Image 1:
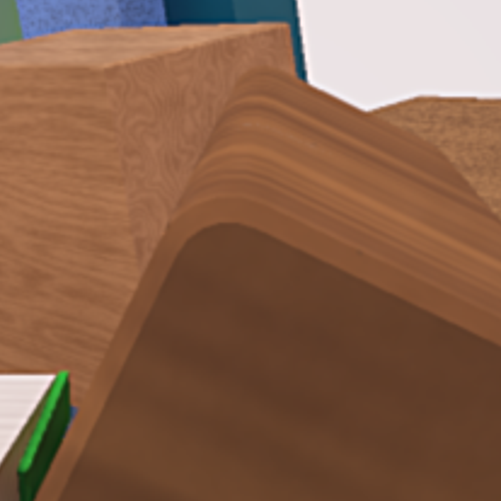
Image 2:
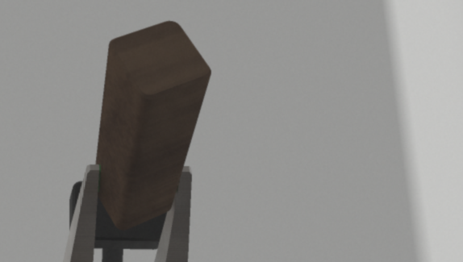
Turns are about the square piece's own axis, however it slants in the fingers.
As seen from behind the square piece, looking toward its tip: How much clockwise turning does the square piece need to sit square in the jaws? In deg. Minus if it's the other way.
-26
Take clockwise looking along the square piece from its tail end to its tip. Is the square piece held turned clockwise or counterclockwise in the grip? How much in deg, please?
26° clockwise
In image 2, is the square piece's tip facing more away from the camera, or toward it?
Toward
